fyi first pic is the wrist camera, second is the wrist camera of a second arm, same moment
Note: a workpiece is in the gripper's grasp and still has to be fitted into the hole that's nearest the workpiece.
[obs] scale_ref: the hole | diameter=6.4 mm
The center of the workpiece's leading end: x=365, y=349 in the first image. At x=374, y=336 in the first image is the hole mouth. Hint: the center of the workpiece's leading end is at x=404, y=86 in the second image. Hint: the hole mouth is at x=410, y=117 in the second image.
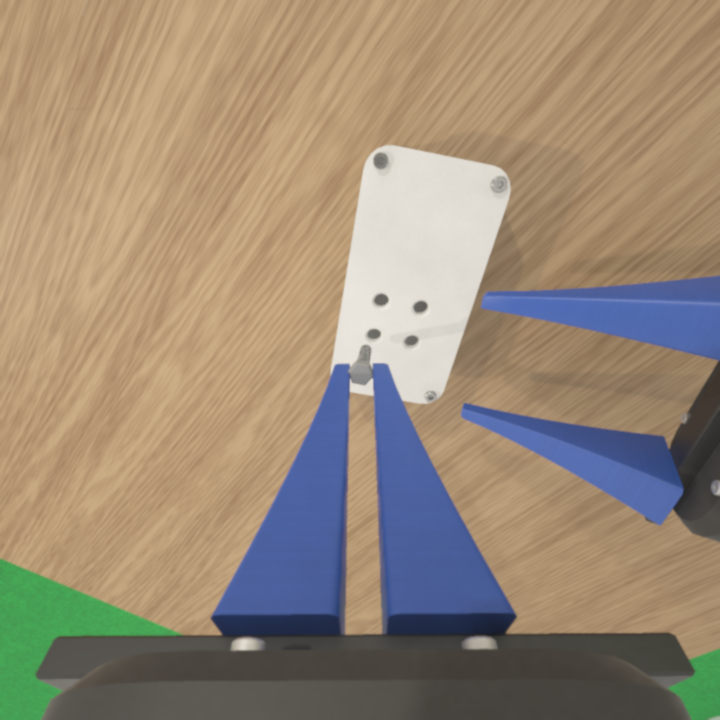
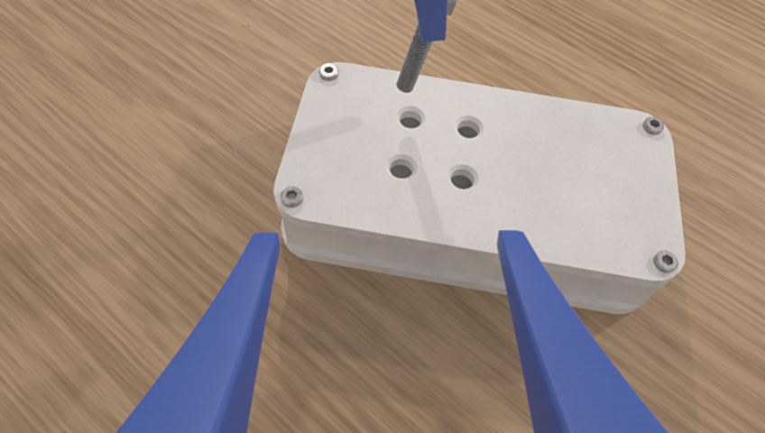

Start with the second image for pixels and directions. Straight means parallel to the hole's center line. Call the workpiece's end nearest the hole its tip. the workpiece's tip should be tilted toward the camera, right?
no

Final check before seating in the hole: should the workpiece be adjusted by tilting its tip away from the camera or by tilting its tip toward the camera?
It should be adjusted by tilting its tip 4° away from the camera.

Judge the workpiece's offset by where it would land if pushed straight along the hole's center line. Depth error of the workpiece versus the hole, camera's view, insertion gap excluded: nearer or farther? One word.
farther

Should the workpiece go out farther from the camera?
No
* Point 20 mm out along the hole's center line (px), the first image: x=374, y=357
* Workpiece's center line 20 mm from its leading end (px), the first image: x=362, y=364
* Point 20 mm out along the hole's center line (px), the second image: x=418, y=65
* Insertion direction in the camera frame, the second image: [-0.06, 0.51, 0.86]
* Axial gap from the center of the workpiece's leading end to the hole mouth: 8.5 mm
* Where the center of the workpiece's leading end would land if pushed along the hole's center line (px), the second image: x=402, y=107
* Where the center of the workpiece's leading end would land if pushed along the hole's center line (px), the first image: x=366, y=340

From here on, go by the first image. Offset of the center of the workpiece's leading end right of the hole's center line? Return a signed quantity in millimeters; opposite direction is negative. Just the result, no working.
-3.5

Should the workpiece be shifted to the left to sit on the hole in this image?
No
